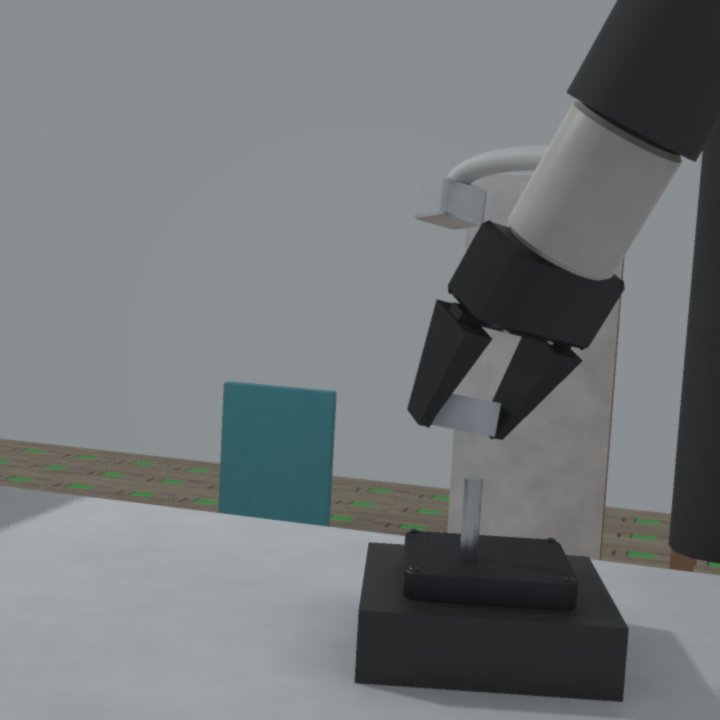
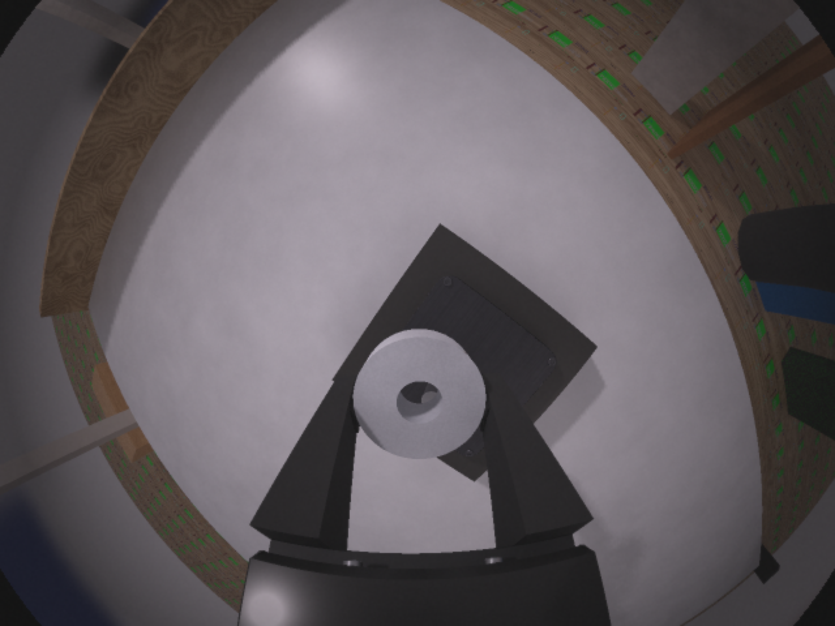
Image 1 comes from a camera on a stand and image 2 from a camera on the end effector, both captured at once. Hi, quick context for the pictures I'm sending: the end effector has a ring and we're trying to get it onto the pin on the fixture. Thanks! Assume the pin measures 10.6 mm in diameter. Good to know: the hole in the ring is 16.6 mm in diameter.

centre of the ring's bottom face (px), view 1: [454, 428]
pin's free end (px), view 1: [473, 478]
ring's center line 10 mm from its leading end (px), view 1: [457, 412]
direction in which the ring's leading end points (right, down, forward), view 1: [-0.19, 0.98, -0.03]
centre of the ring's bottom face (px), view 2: [419, 385]
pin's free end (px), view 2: [431, 400]
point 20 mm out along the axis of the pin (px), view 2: [425, 417]
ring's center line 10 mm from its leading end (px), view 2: [419, 393]
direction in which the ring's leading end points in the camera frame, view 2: [-0.01, -0.09, 1.00]
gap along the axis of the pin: 26 mm
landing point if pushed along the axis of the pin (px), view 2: [427, 367]
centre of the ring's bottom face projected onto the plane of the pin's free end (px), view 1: [451, 472]

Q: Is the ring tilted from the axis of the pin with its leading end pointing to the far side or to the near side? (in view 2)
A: far side

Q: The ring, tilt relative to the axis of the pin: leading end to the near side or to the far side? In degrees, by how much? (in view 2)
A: 5° to the far side

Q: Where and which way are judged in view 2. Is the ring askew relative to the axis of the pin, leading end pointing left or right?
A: left

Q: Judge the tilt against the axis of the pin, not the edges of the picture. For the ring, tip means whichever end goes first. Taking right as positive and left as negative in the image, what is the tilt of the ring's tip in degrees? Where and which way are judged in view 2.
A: -9°

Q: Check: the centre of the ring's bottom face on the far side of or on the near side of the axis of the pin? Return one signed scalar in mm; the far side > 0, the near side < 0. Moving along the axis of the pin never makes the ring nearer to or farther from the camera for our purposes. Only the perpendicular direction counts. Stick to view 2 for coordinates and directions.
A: -16

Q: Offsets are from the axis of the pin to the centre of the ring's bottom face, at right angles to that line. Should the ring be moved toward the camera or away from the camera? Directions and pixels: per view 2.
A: away from the camera
